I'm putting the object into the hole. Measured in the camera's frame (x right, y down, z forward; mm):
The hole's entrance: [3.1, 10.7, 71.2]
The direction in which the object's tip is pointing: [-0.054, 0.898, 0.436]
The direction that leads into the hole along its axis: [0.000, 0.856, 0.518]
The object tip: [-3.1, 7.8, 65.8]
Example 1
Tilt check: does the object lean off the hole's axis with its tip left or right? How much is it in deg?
left, 3.1°

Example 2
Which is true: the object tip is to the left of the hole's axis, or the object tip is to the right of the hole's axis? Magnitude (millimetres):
left, 6.2 mm

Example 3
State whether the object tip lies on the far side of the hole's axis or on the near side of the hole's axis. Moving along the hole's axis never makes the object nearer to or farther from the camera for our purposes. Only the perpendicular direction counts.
near side

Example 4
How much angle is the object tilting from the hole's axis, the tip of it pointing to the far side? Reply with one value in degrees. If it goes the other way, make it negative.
-5.3
